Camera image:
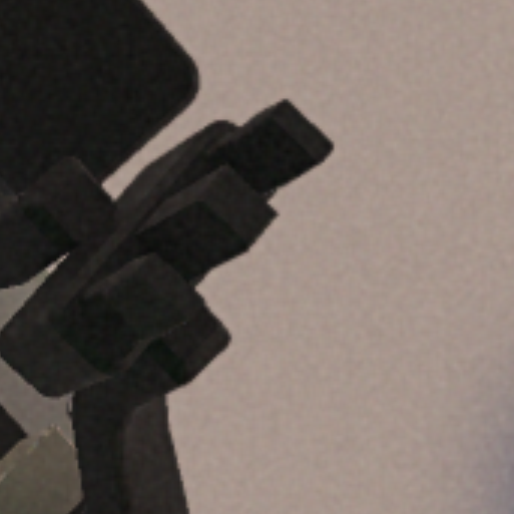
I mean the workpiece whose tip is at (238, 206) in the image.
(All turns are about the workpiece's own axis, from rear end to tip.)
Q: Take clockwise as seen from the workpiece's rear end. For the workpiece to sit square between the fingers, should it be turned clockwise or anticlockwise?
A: Anticlockwise
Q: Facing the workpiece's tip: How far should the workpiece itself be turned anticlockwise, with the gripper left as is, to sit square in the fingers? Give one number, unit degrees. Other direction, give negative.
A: -7
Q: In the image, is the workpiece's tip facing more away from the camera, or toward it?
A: Toward
